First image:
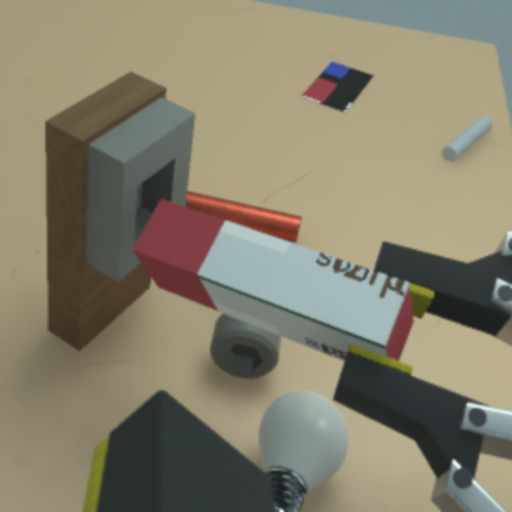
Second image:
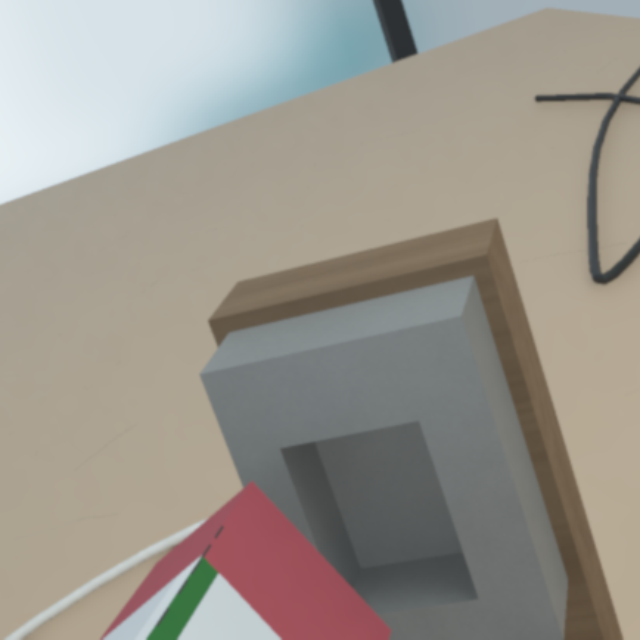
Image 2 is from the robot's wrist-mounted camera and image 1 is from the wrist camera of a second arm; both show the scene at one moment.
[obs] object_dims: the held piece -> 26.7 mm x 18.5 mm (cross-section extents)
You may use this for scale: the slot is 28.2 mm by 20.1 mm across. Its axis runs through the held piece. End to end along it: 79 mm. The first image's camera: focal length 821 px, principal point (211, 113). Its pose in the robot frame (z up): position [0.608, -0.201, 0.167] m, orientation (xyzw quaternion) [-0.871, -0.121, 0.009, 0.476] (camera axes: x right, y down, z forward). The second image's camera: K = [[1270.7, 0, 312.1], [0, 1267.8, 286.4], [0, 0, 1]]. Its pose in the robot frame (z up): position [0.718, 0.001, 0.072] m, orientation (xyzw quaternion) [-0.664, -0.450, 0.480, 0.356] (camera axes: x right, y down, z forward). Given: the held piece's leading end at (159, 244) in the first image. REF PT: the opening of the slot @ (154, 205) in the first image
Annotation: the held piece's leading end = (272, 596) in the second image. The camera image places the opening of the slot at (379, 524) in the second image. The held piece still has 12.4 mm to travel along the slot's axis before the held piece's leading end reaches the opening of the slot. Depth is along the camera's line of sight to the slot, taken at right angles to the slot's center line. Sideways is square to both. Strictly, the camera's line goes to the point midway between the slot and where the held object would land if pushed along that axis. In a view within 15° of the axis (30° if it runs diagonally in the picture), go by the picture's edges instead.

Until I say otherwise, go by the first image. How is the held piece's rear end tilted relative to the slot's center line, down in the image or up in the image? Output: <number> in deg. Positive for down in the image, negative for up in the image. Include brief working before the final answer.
Tip at (159, 244)
50 mm back along its center line: (303, 297)
If it were straight, that would be at (295, 321)
The difference has a component of 25.2 px up in the image
At about 3.5 px/mm, that's 25.2 / 3.5 = 7.2 mm
Its rear end leans asin(7.2 / 50) = 8° that way, so its tip points down in the image
Answer: -8
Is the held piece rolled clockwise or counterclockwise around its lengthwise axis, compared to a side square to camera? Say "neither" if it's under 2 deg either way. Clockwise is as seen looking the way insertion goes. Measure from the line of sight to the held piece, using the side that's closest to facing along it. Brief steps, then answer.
Across its tip, its midline runs from (145, 269) to (173, 219)
Square to the camera, that would run from (149, 272) to (169, 216)
So it's rolled about 19° clockwise
Answer: Clockwise
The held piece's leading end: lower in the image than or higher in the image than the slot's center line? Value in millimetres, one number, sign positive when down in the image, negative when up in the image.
+10.2
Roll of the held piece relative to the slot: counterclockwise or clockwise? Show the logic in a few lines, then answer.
Across its tip, its midline runs from (145, 269) to (173, 219)
Matched to the slot, that would run from (143, 260) to (175, 228)
So it's rolled about 27° counterclockwise
Answer: Counterclockwise
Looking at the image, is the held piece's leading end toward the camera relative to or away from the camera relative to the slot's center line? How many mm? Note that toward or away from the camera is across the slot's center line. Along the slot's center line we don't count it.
Toward, 8.3 mm
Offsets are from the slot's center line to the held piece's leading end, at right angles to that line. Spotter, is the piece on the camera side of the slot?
Yes
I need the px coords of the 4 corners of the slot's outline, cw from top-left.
(137, 186), (175, 157), (169, 222), (133, 252)
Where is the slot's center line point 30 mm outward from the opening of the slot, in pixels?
(228, 245)
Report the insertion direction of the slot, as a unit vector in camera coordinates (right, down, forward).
[-0.82, -0.38, 0.43]
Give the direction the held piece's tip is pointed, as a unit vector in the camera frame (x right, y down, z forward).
[-0.86, -0.23, 0.45]
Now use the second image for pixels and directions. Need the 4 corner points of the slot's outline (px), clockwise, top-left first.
(279, 448), (419, 420), (478, 599), (343, 619)
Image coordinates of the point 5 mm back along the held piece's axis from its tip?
(263, 613)
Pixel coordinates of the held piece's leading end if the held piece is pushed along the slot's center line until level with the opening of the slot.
(294, 544)
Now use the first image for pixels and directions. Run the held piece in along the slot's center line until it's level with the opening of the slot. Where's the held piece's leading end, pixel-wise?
(129, 226)
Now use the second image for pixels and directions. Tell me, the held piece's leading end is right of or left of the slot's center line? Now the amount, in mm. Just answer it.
Left, 10.0 mm
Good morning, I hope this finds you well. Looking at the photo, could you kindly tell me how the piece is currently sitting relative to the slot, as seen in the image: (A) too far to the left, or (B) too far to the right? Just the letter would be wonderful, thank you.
A
